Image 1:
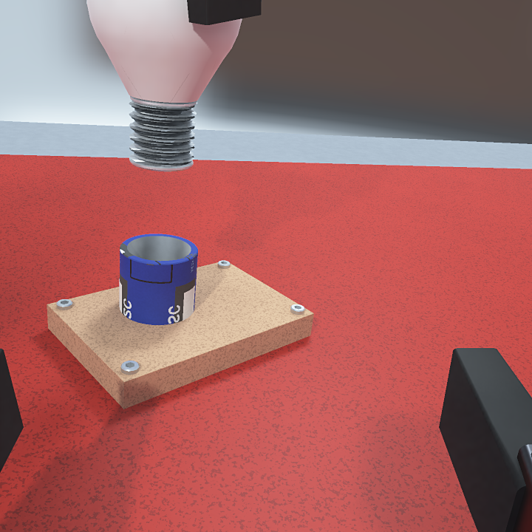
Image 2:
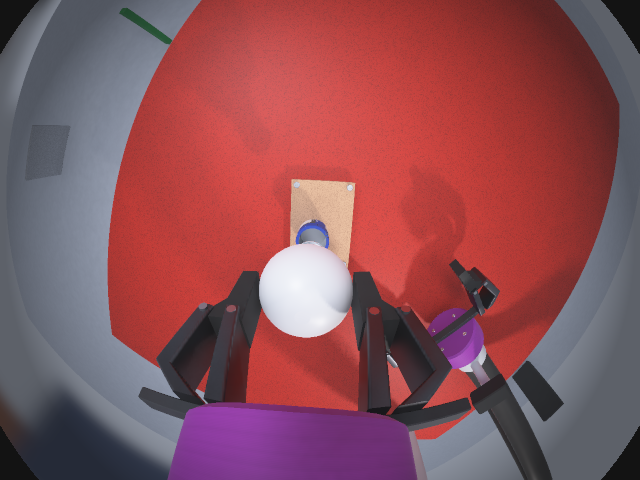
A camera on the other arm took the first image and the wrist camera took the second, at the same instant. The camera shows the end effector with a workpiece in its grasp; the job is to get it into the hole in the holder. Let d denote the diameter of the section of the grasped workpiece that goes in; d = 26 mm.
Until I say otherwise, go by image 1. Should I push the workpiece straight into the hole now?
Yes. It's lined up and straight, so slide it straight in.
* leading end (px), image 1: [161, 163]
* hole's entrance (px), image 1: [159, 247]
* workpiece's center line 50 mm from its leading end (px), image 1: [165, 29]
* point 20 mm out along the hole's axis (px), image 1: [160, 203]
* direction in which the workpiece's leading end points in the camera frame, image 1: [-0.10, 0.91, 0.40]
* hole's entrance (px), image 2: [312, 241]
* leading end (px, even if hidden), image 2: [310, 255]
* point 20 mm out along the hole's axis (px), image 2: [311, 248]
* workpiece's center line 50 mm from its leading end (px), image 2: [306, 283]
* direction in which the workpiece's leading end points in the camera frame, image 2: [0.01, -0.29, 0.96]
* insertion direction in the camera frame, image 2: [0.00, -0.29, 0.96]
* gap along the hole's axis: 37 mm
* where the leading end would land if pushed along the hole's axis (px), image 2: [312, 241]
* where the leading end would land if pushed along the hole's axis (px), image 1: [158, 247]
